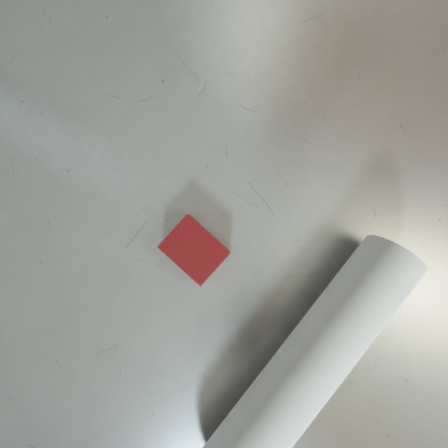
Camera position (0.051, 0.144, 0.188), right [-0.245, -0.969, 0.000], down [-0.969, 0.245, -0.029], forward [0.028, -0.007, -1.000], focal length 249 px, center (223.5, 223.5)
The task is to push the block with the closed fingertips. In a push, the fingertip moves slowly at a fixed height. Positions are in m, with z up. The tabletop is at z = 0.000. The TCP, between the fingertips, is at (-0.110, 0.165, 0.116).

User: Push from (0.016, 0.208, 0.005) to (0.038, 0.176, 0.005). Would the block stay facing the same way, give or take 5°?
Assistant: Yes.
